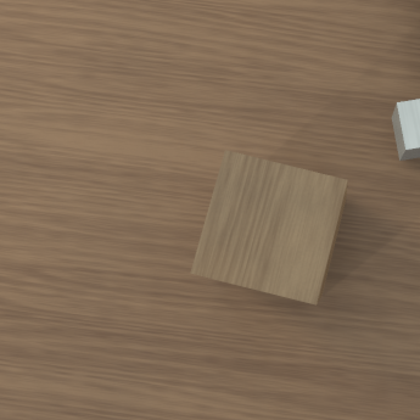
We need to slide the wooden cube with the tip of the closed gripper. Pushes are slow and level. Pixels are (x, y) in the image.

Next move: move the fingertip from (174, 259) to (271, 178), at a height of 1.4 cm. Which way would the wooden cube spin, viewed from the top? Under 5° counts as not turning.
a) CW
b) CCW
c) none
a
